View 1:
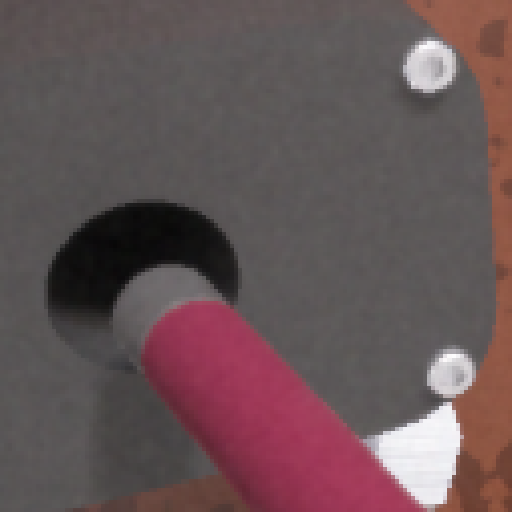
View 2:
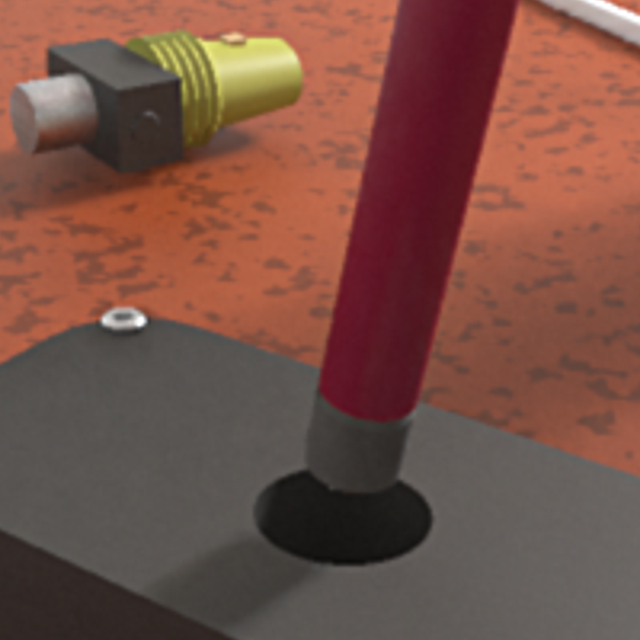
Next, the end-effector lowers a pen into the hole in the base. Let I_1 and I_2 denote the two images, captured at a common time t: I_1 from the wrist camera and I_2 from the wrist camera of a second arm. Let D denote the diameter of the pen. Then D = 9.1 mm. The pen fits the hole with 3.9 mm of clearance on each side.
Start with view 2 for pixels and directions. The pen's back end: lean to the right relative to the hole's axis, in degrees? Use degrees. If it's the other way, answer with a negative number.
9
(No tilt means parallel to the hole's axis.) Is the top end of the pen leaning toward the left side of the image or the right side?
Right side
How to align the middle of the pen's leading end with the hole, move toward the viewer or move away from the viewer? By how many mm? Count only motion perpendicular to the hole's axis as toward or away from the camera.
0.3 mm away
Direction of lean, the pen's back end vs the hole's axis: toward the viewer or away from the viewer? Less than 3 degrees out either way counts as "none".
toward
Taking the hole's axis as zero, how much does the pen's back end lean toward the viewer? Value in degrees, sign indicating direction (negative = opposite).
5
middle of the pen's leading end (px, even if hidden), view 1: (160,309)
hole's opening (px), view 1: (145,287)
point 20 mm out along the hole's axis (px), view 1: (180,387)
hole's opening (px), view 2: (342,513)
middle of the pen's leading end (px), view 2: (349,469)
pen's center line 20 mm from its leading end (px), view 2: (392,287)
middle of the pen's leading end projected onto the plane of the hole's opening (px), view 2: (347,515)
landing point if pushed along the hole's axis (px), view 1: (151,286)
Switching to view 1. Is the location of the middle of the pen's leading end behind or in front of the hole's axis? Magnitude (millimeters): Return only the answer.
0.1 mm behind
